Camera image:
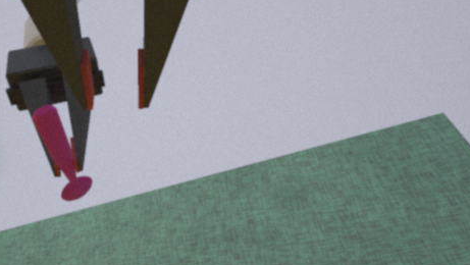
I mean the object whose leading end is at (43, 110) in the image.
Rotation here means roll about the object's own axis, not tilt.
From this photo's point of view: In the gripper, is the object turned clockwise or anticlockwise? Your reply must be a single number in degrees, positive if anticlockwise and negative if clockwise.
18
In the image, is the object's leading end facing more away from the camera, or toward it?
toward
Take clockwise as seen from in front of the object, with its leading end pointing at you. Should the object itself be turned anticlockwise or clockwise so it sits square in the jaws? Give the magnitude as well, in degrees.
clockwise, 18 degrees
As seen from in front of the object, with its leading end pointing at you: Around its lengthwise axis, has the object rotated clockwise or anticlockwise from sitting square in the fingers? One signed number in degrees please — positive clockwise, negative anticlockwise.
-18
